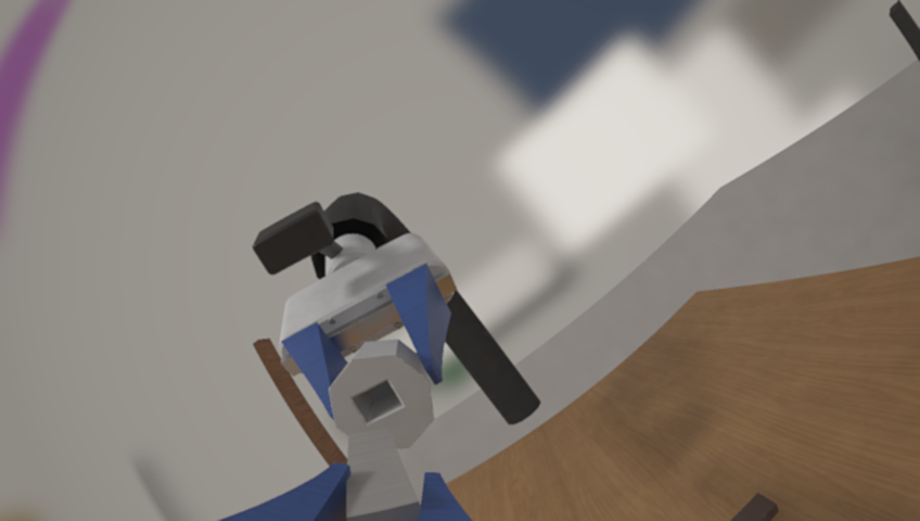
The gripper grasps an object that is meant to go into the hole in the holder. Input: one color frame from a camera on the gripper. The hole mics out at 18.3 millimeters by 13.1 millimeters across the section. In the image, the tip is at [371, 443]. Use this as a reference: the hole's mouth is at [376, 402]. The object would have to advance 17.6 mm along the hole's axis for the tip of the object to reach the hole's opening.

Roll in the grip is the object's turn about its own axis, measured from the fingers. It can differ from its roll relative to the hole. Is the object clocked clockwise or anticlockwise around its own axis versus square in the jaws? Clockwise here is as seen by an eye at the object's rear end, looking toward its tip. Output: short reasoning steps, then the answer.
Across its tip, its midline runs from [352, 447] to [391, 439]
Square in the fingers, that would run from [351, 443] to [392, 444]
So it's rolled about 15° anticlockwise
Answer: anticlockwise
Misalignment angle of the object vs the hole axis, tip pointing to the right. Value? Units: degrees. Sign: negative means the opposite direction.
-6
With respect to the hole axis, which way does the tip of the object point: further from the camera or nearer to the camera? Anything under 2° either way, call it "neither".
further
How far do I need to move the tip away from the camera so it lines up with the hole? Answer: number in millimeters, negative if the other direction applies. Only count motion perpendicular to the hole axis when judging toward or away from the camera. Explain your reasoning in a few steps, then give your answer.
Tip at [371, 443], hole at [376, 402]
Gap along the axis ≈ 17.6 mm
Pushed straight in, it lands at [375, 426]
Its miss has a component of 23.5 px further from the camera
Scale that way ≈ 2.05 px/mm
Offset = 23.5 / 2.05 = 11.5 mm
Answer: -11.5
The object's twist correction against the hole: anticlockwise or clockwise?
The twist correction is anticlockwise.
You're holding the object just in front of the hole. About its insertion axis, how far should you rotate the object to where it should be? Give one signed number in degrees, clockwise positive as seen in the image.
-17°
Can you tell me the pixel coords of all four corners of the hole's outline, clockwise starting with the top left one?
[351, 398], [387, 380], [402, 405], [366, 423]
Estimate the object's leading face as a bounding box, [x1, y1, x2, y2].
[348, 426, 395, 460]
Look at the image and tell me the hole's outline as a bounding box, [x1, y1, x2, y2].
[351, 380, 402, 423]
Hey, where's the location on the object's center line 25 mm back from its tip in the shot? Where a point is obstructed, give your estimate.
[376, 466]
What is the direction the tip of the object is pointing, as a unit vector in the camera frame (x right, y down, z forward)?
[-0.30, 0.20, 0.93]
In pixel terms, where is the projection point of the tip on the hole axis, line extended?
[372, 417]
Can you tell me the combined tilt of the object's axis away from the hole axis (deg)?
12
